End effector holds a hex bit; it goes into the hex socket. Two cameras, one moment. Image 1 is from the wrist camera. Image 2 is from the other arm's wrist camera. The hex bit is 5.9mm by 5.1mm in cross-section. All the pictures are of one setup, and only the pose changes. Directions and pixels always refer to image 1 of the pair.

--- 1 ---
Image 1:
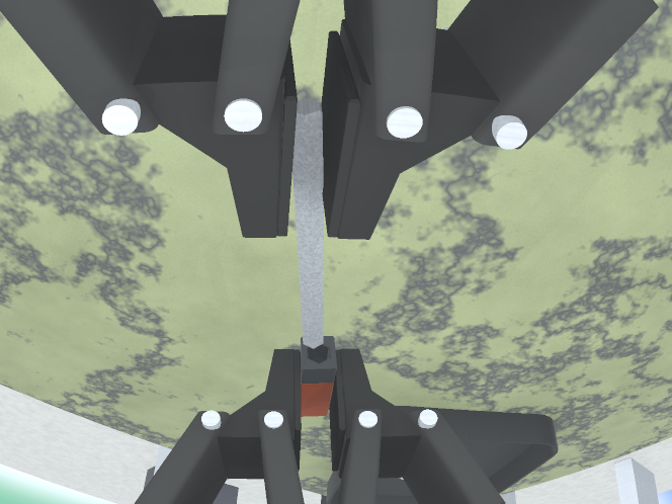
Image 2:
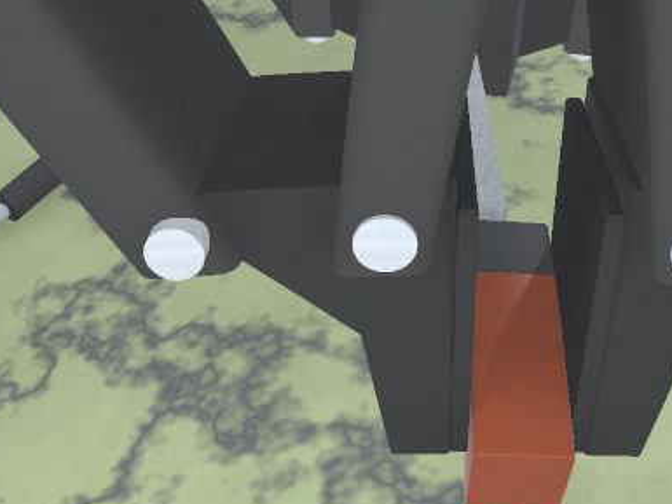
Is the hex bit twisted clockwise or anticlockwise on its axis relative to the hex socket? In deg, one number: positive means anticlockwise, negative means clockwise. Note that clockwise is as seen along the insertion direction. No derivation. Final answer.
-1.9
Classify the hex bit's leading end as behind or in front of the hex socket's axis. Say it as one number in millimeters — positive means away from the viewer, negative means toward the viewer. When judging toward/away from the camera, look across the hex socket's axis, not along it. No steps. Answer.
0.1
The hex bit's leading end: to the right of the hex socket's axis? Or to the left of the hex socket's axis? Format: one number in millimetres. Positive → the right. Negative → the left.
-1.7
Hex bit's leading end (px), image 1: (313, 339)
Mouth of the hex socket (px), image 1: (318, 352)
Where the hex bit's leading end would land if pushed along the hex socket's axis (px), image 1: (311, 351)

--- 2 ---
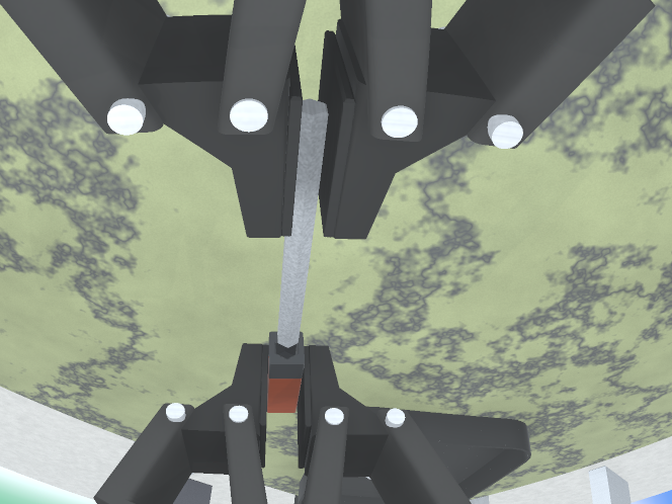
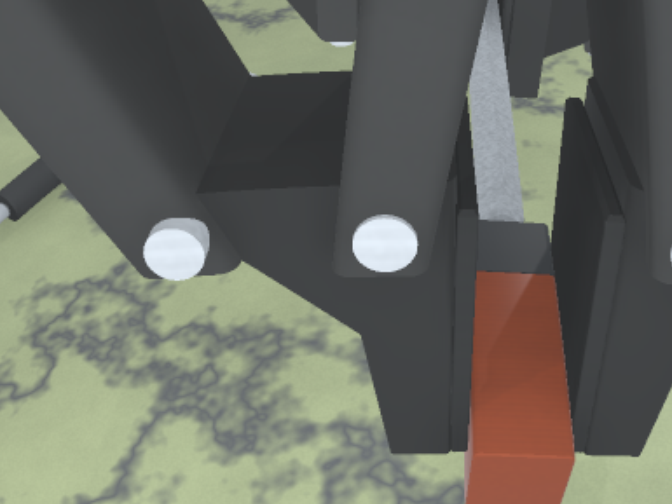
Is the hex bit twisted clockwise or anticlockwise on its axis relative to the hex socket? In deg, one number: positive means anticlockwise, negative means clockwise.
0.0
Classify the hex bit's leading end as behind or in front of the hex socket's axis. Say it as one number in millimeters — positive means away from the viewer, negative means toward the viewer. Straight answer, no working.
0.0
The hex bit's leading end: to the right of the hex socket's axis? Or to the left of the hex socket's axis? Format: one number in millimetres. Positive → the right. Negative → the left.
0.0
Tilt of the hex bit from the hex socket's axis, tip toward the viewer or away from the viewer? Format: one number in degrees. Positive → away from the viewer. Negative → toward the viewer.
0.0
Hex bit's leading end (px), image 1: (287, 338)
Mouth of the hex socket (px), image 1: (286, 347)
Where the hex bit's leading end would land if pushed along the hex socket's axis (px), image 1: (286, 347)

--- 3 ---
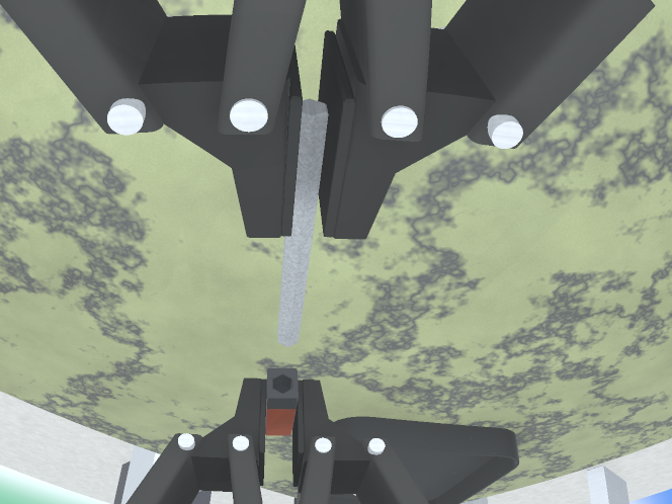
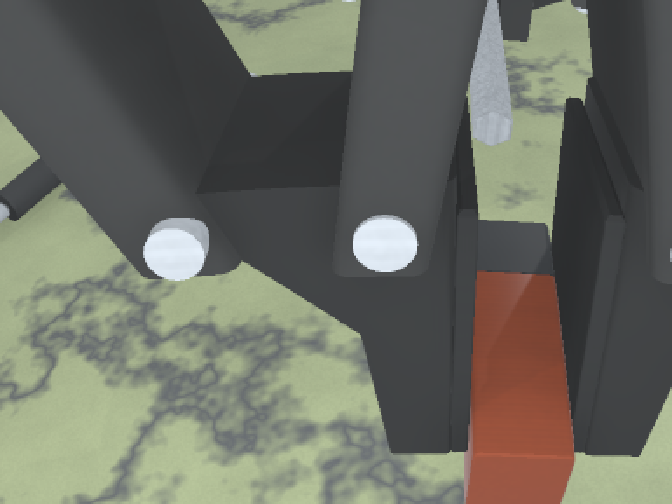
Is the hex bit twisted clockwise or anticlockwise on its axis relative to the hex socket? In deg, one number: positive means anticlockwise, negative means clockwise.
0.0
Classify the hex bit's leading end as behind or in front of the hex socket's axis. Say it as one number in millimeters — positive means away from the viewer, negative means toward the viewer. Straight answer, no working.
0.0
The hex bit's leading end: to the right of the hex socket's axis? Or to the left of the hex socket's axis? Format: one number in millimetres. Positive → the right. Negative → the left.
0.0
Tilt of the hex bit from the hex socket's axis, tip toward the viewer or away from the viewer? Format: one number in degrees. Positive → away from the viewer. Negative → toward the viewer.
0.0
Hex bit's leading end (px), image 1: (287, 338)
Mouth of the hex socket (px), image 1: (282, 383)
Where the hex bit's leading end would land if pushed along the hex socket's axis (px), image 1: (282, 383)
